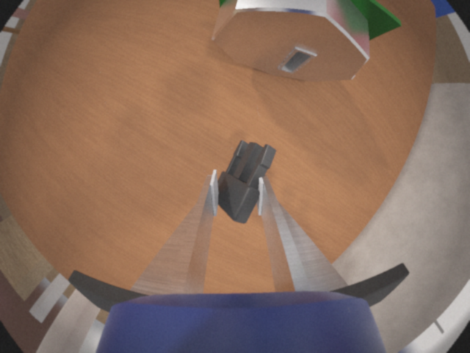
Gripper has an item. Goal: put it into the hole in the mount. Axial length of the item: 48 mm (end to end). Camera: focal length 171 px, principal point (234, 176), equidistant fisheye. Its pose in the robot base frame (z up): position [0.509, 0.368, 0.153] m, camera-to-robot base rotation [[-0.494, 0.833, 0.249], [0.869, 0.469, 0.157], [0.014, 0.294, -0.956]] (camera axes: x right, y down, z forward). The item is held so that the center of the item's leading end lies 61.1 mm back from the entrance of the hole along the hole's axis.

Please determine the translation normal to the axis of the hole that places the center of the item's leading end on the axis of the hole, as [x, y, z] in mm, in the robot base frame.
[-4.8, 13.7, 2.0]
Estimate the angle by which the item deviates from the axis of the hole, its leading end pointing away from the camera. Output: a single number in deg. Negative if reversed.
16
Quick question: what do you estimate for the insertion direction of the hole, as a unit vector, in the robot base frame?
[-0.94, -0.33, 0.00]
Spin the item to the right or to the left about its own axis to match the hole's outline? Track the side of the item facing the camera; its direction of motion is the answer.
Left
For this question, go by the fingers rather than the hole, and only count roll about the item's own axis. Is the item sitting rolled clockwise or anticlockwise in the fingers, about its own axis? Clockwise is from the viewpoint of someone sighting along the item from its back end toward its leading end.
Clockwise
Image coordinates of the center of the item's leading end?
(257, 144)
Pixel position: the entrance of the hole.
(294, 63)
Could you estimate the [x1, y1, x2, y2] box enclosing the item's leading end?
[240, 139, 277, 150]
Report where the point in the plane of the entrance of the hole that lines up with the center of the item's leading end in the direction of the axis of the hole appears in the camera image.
(272, 58)
